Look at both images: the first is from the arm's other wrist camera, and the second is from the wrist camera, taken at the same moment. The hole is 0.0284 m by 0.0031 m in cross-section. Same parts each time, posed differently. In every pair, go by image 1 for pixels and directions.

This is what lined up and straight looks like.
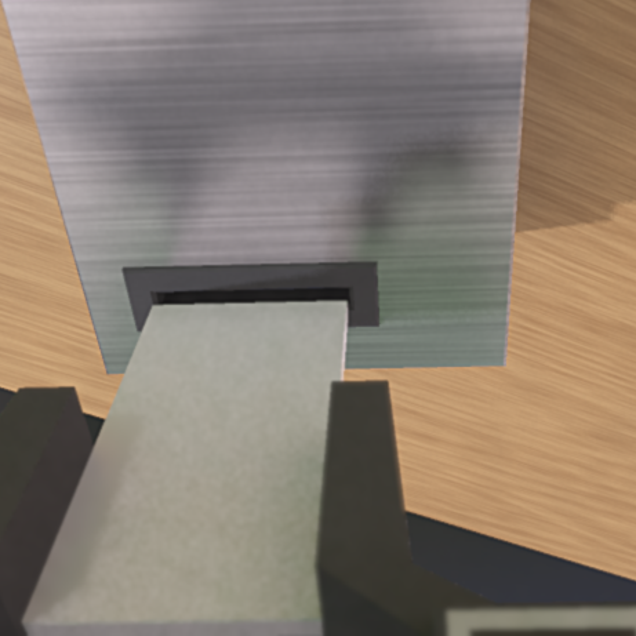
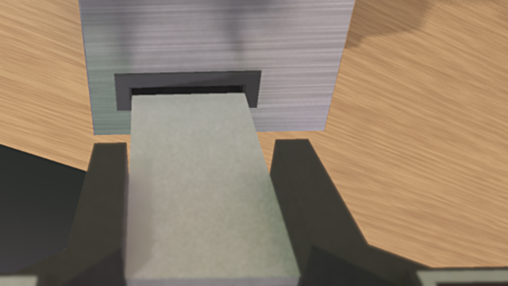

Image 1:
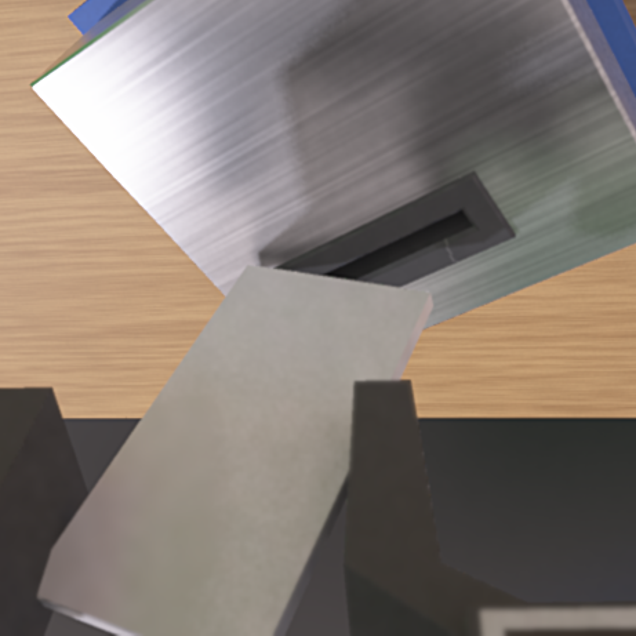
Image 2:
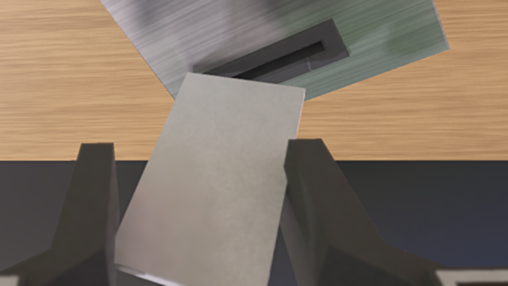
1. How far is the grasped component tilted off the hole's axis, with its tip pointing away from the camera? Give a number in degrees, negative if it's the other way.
-12
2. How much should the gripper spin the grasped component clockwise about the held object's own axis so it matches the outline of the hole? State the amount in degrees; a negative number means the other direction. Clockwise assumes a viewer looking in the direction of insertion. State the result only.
-25
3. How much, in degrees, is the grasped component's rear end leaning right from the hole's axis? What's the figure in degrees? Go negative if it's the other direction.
-12
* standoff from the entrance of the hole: 0.40 cm
